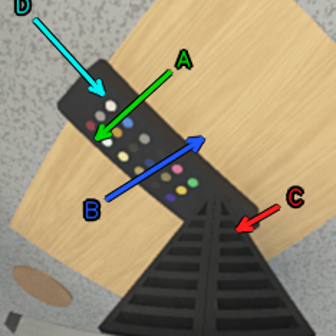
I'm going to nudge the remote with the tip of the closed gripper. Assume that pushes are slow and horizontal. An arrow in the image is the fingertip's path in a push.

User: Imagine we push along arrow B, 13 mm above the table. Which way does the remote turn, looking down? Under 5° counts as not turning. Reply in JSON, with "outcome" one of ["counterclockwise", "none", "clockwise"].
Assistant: {"outcome": "clockwise"}
